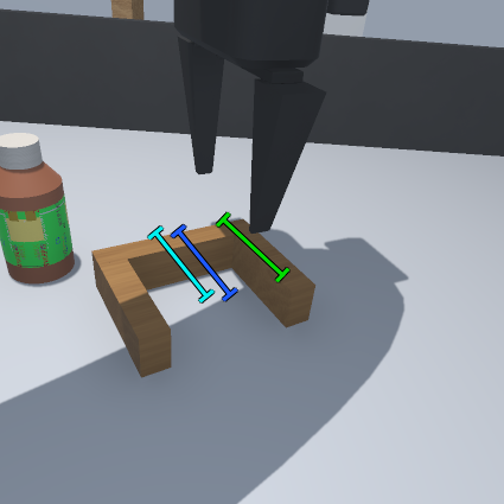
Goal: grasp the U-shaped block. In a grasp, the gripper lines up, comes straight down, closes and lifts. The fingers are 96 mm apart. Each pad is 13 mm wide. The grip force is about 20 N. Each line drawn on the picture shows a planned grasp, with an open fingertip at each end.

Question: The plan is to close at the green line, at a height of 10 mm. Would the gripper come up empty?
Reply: Yes
